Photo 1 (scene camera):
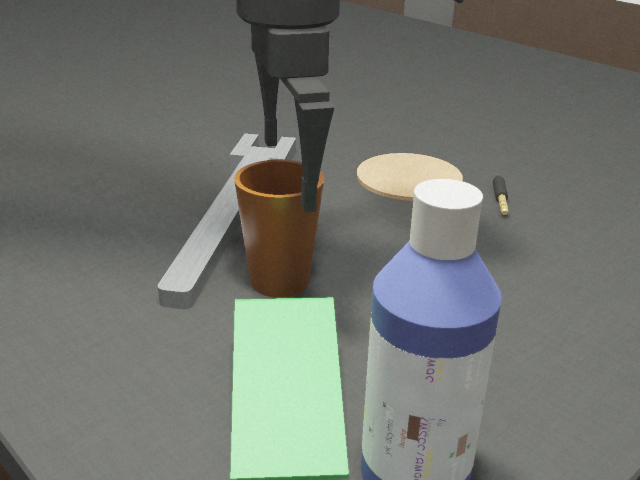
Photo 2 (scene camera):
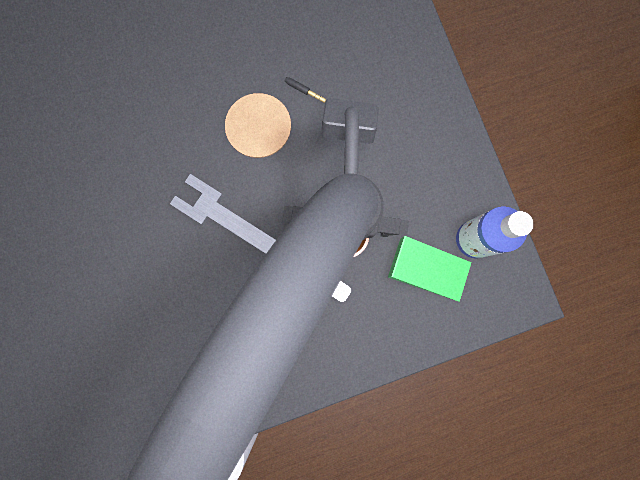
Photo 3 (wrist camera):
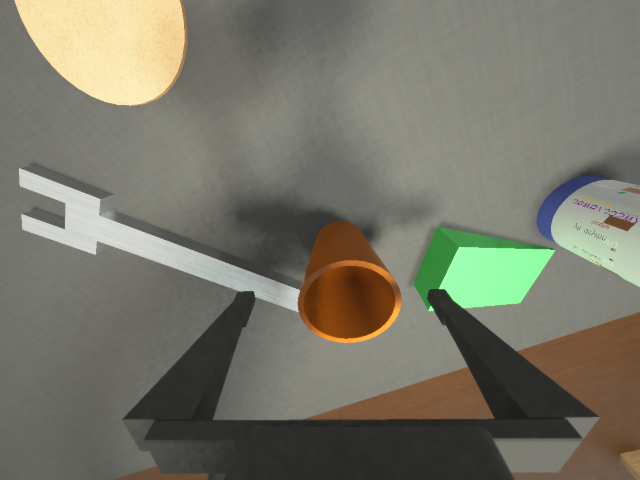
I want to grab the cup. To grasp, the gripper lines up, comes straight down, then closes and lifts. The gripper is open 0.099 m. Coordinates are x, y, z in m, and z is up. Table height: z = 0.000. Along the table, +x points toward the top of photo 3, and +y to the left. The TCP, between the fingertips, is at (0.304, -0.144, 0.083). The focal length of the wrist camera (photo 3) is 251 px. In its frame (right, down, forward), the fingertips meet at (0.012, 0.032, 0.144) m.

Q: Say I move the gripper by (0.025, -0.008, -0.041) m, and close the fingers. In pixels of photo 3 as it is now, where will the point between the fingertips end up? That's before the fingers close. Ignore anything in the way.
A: (350, 228)

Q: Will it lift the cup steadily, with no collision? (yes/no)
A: no
